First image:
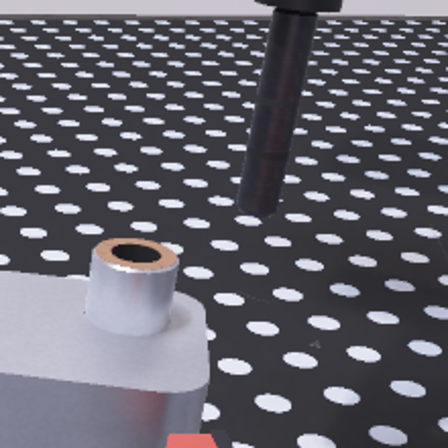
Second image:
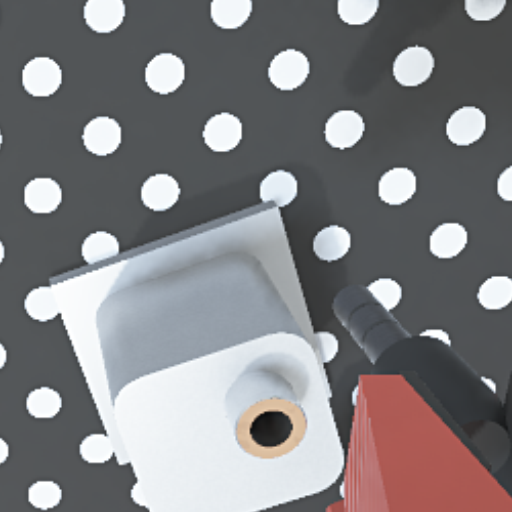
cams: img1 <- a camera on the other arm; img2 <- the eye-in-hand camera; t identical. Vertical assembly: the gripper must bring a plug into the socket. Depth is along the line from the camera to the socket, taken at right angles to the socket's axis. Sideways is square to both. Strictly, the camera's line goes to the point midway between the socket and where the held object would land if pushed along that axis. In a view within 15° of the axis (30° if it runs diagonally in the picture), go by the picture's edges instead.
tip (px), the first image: (255, 213)
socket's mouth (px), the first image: (136, 253)
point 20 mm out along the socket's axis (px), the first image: (156, 110)
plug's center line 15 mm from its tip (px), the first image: (275, 113)
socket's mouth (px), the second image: (271, 428)
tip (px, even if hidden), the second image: (351, 301)
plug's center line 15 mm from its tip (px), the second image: (380, 336)
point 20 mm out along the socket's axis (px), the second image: (300, 493)
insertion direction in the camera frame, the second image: [0.01, -0.44, 0.90]
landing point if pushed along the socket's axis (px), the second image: (349, 298)
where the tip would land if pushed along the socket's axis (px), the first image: (254, 222)
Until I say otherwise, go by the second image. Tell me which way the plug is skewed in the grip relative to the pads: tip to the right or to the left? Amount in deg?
1° right
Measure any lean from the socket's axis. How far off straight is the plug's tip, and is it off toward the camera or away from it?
3°, away from the camera
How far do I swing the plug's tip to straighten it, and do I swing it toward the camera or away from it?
3°, toward the camera
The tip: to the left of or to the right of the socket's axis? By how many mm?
20.9 mm right
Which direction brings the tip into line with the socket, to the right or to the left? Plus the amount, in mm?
20.9 mm left
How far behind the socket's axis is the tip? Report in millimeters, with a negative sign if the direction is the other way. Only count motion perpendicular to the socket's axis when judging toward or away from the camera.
-14.7
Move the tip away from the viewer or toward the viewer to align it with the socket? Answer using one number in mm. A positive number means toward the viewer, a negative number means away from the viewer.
-14.7
